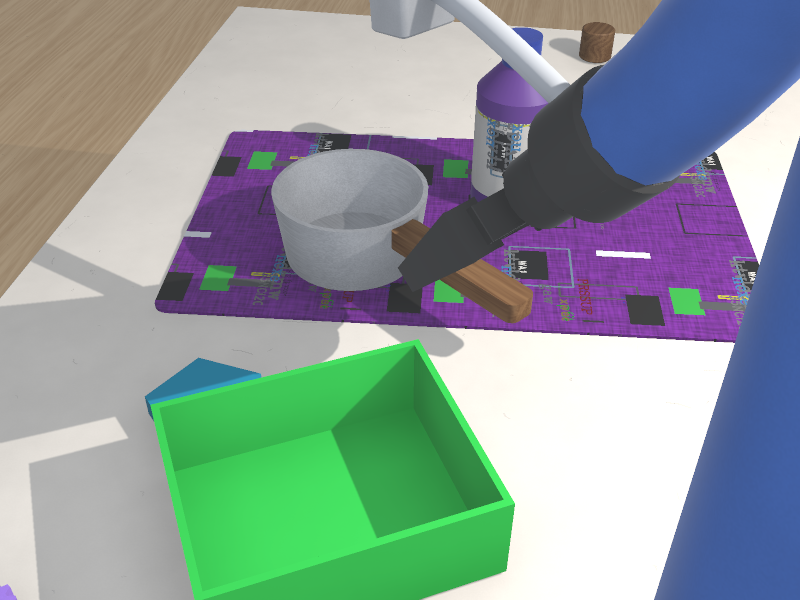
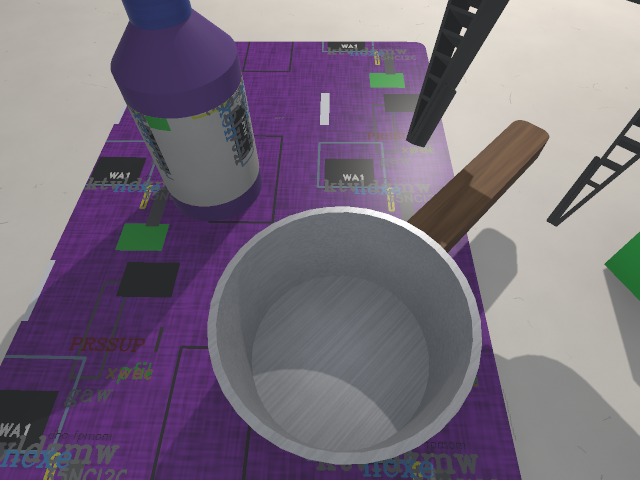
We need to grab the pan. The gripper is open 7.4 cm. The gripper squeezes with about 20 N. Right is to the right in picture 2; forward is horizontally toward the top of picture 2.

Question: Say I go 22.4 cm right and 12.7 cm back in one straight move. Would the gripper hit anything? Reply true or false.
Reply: true
